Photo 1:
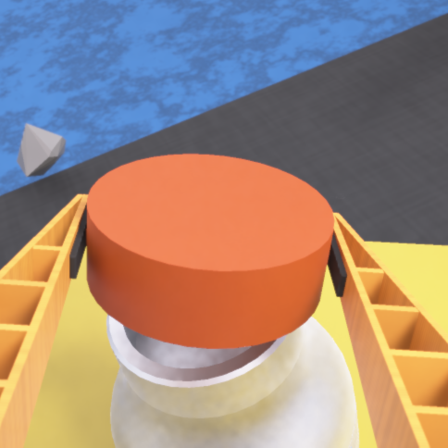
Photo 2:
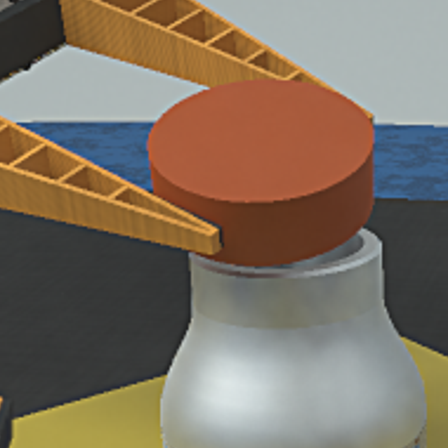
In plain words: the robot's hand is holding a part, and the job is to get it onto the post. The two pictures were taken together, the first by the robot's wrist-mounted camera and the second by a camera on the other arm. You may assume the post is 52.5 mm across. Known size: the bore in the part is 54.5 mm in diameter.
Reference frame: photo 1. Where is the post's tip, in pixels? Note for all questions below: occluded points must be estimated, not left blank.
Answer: (200, 300)
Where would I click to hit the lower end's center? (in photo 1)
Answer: (204, 274)
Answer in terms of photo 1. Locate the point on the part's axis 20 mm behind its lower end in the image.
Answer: (211, 204)
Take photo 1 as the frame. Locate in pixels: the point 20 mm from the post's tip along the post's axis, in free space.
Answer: (184, 248)
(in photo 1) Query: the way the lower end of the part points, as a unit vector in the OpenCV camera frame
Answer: [-0.08, 0.89, 0.45]
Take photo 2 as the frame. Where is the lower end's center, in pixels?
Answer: (264, 198)
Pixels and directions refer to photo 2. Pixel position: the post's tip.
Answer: (285, 244)
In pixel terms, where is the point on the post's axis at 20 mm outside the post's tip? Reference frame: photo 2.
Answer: (281, 172)
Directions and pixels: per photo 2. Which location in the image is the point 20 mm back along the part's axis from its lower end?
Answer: (260, 136)
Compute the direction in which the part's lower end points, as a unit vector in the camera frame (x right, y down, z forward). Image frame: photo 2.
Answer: [0.06, 0.70, 0.71]
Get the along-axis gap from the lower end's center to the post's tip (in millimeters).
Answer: 13.3 mm
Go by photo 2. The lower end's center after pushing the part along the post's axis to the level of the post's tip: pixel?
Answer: (266, 246)
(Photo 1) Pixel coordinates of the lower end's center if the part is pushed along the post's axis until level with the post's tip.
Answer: (214, 308)
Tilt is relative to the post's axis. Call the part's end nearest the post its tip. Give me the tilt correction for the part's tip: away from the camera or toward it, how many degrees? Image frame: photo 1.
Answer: Away from the camera, 10°
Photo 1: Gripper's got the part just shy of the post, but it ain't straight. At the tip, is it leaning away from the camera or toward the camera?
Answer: Toward
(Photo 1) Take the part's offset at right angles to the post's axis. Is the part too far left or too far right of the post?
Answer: right
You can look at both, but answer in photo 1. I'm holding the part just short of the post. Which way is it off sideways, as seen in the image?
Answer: Right.
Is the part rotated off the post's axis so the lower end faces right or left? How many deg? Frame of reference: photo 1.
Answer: Left, 18°
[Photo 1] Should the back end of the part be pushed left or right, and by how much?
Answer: Left, 18°
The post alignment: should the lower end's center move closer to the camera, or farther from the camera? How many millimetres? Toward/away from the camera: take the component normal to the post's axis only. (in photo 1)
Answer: Farther, 4.0 mm
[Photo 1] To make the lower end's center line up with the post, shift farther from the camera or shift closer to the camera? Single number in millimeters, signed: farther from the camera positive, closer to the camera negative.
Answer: 4.0
